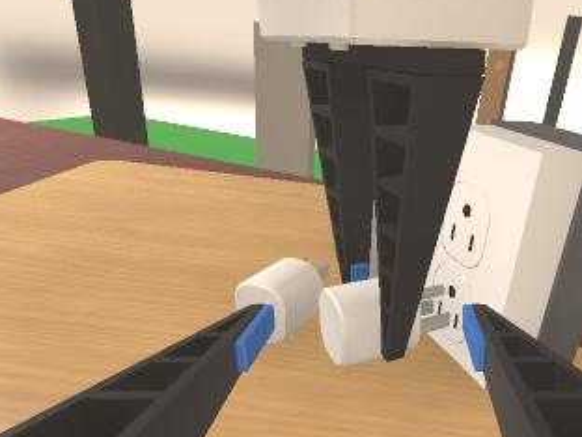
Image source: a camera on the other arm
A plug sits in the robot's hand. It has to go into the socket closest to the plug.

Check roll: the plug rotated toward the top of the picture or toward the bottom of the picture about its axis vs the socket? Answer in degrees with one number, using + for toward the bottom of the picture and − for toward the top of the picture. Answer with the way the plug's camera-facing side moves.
-2
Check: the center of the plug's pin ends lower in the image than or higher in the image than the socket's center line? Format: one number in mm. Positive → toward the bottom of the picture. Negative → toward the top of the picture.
-1.4
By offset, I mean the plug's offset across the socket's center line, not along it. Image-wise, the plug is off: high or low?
High
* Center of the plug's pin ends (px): (441, 302)
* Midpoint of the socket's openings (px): (449, 304)
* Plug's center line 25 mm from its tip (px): (389, 314)
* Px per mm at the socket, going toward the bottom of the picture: 2.3
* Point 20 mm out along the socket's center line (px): (409, 310)
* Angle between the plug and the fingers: 90°
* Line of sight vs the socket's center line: 56°
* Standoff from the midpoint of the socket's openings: 3.8 mm
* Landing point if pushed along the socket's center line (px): (449, 300)
